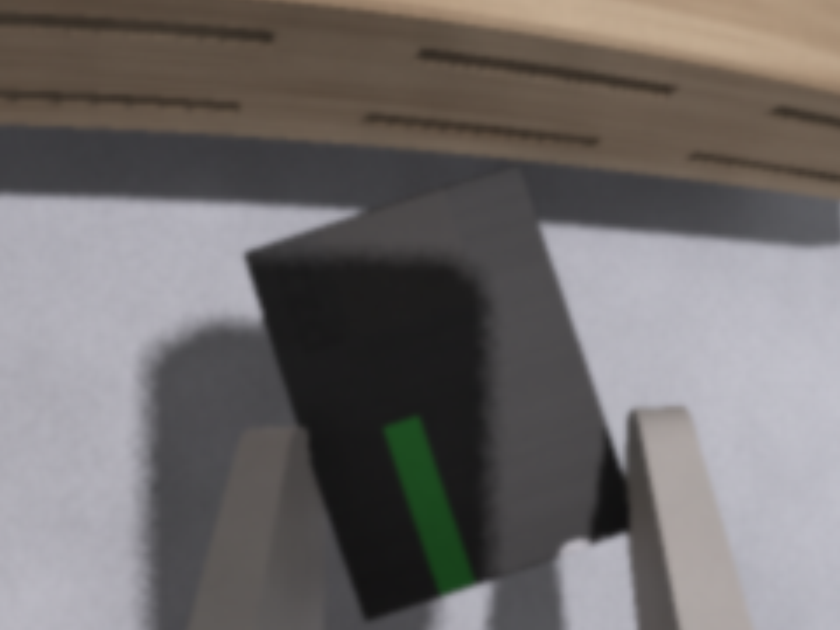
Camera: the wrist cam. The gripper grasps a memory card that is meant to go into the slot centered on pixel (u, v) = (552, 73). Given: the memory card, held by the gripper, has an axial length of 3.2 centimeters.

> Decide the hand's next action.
Tilt the memory card's tail end 16° left and 6° to the near side, pivoting on its leading end. Turn it 20° clockwise, as seen from its tail end. Move the memory card 15 mm right and 1 mm to the near side. Then guide it straight in.

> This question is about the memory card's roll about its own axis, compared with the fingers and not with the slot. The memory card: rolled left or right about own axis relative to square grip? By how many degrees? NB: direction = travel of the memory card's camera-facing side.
right, 6°

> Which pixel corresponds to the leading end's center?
(380, 208)

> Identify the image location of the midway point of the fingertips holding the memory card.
(469, 446)

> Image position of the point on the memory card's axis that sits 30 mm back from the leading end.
(495, 552)

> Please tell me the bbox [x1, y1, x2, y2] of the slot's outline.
[410, 47, 681, 98]

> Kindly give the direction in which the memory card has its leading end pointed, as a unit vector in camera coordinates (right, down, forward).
[-0.32, -0.95, 0.02]

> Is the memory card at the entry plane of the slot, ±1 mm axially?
no

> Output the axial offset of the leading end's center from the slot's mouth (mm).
11 mm

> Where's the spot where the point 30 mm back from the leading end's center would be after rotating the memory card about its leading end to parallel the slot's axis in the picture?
(395, 574)

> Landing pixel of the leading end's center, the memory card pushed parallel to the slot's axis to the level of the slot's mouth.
(378, 86)

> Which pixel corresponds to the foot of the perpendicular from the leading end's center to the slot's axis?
(561, 196)
